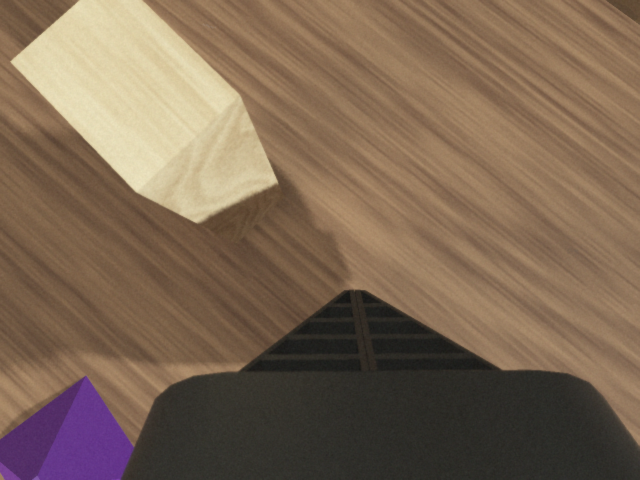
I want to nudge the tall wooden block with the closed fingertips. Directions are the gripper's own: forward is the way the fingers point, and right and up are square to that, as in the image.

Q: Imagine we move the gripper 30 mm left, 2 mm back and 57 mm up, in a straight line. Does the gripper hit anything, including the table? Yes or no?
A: Yes

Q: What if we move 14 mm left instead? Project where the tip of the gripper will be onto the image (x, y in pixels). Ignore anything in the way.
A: (312, 302)

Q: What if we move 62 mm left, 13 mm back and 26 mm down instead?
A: (174, 387)

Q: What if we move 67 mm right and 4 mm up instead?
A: (556, 289)

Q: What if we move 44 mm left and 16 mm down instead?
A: (229, 339)
